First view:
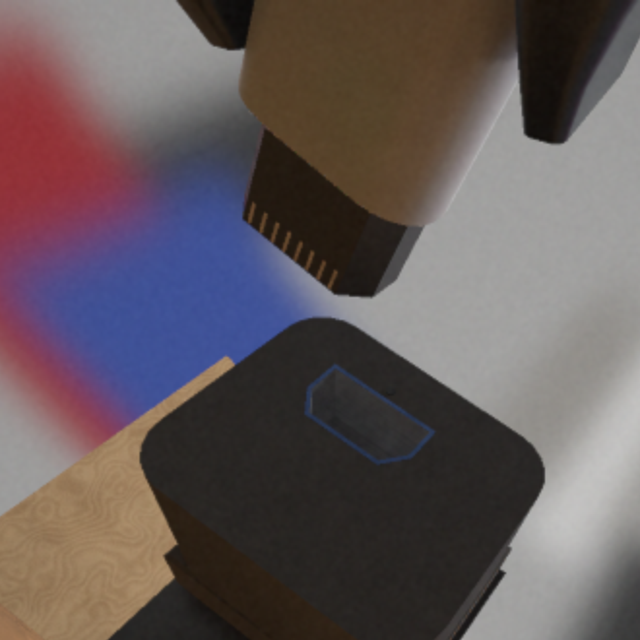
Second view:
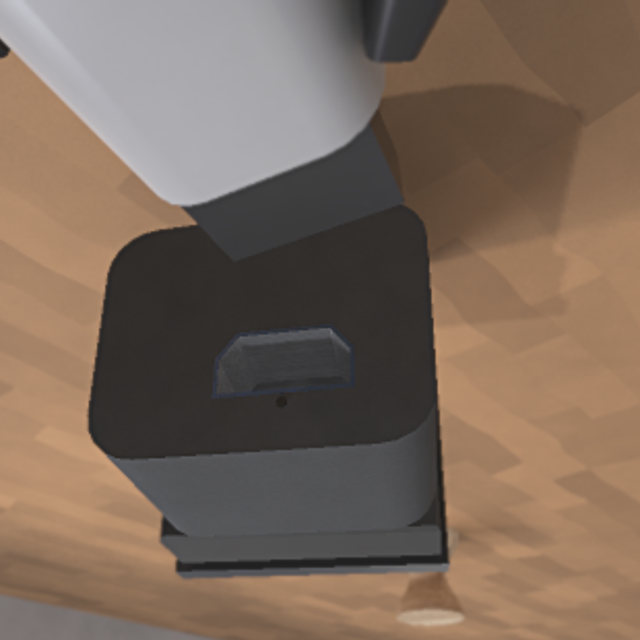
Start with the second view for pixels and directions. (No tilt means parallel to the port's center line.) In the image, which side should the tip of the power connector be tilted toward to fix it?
Left

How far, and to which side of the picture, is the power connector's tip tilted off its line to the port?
15° to the right

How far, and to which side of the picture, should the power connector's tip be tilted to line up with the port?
15° to the left

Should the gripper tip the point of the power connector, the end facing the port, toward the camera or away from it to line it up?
Toward the camera

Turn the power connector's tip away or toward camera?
toward

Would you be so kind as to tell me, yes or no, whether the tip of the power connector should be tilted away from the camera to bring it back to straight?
No

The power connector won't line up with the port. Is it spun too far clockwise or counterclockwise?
It's spun 4° too far counterclockwise.

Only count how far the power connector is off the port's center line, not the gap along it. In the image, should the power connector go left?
Yes

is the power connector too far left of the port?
no
